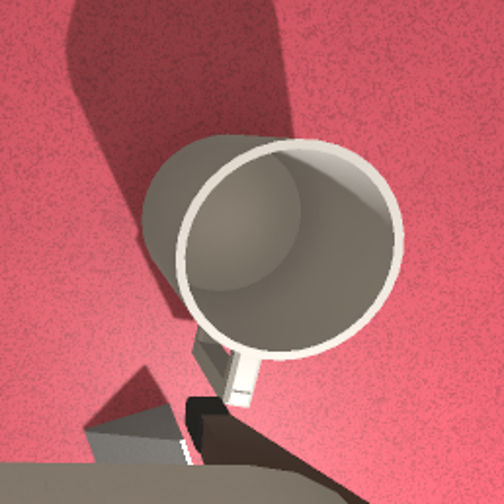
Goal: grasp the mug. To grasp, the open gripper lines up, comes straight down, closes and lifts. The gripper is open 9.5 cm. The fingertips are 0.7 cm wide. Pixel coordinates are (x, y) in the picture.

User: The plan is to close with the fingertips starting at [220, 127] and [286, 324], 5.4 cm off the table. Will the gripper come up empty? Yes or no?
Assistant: No
